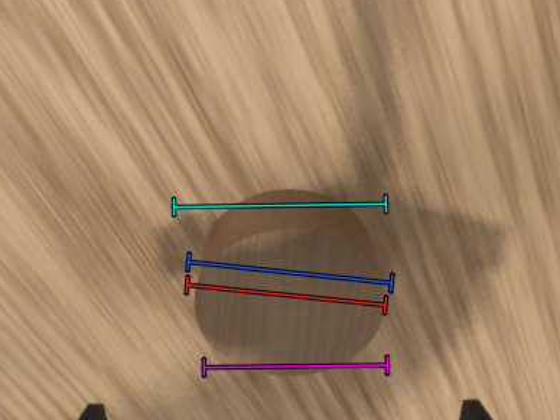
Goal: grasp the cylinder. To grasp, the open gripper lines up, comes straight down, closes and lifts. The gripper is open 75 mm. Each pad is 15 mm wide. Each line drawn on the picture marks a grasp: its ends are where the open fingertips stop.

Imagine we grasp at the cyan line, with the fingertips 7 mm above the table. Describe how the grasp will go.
It slips out as the fingers close.
